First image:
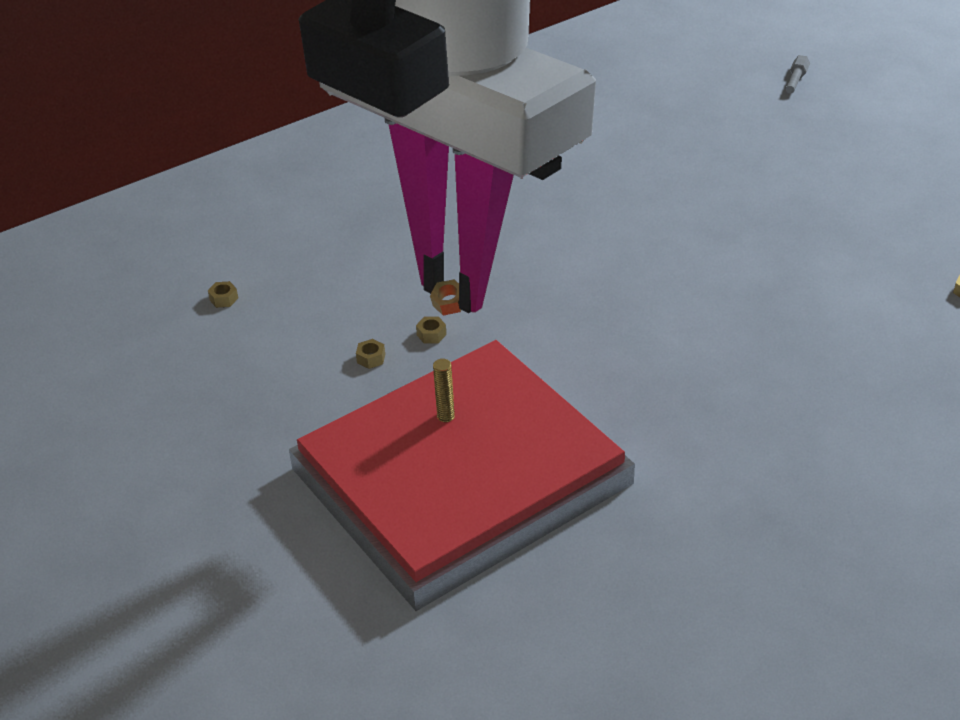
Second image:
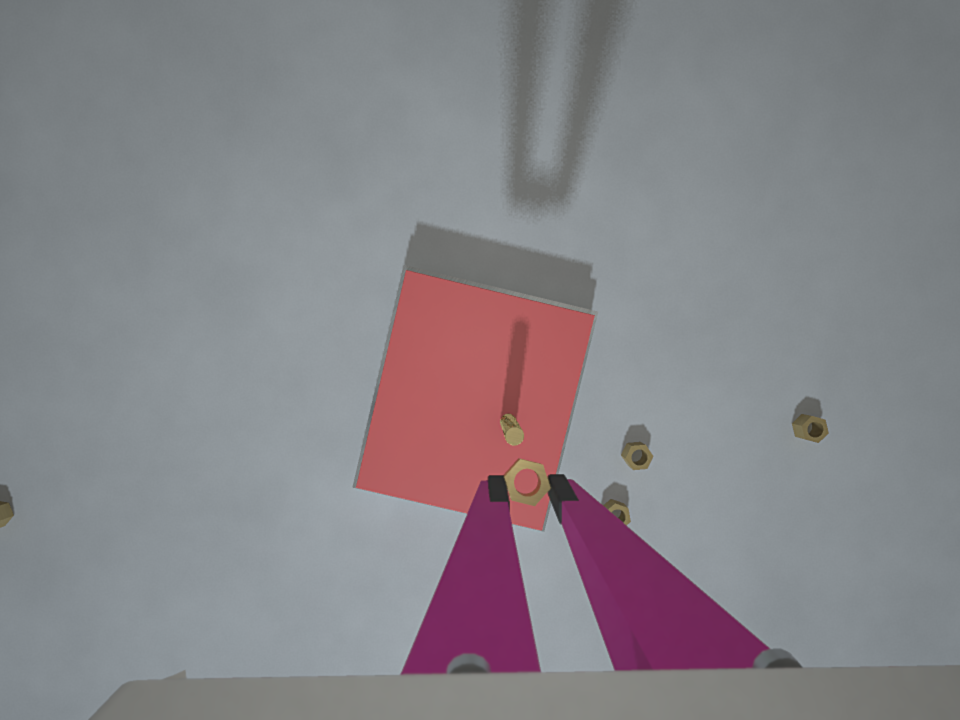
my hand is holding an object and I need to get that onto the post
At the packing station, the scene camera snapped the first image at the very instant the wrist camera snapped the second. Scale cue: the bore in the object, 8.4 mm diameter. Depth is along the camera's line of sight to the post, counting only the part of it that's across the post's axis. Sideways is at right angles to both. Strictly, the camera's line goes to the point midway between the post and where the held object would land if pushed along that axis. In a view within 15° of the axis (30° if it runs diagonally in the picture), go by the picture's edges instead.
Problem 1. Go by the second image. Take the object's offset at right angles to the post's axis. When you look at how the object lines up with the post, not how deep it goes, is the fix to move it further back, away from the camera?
No
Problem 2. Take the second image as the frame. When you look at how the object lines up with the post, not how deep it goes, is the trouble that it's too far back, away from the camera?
Yes
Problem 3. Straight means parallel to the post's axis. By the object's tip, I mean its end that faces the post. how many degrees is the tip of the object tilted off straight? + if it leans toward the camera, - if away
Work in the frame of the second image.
-12.4°
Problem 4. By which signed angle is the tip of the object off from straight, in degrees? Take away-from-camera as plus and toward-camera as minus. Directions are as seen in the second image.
+12.4°
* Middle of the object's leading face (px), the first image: (450, 302)
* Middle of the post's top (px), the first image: (442, 364)
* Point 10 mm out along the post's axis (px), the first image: (440, 346)
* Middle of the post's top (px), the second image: (514, 436)
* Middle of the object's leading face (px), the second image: (525, 480)
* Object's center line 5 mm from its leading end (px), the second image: (526, 481)
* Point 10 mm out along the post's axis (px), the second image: (517, 442)
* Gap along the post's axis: 28.0 mm
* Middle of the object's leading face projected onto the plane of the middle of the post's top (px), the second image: (516, 456)
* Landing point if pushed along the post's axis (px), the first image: (453, 353)
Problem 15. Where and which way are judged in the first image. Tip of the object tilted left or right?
Right
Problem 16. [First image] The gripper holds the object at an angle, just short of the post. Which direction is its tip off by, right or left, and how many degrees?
Right, 8.5 degrees
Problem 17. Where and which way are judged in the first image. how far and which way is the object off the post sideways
5.2 mm right
